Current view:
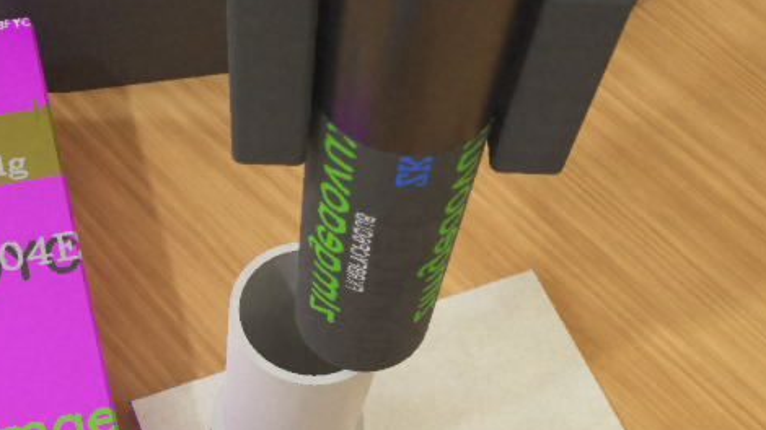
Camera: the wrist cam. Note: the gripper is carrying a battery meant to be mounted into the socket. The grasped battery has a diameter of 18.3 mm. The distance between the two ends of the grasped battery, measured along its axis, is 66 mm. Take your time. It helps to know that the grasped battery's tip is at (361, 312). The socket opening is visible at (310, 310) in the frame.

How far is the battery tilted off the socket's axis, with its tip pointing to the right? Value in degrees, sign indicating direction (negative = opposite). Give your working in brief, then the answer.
Tip at (361, 312)
50 mm back along its center line: (412, 45)
If it were straight, that would be at (439, 51)
The difference has a component of 28.3 px to the left
At about 10.89 px/mm, that's 28.3 / 10.89 = 2.6 mm
Its upper end leans asin(2.6 / 50) = 3° that way, so its tip points to the right
Answer: 3
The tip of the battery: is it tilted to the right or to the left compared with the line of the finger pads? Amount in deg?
0°
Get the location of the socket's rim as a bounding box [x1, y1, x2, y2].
[239, 249, 381, 375]
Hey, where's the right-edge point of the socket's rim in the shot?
(380, 328)
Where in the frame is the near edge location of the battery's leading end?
(347, 371)
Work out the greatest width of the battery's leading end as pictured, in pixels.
135 px
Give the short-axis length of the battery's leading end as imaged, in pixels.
116 px
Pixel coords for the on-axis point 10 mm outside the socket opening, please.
(318, 272)
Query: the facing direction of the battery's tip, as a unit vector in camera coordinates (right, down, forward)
[-0.05, 0.45, 0.89]
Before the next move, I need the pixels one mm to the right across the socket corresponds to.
7.3
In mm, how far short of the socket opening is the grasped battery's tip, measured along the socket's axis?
1.1 mm
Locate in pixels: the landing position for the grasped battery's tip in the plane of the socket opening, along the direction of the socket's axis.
(360, 316)
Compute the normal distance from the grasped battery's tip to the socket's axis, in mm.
6.8 mm
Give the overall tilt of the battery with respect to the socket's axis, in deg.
3°
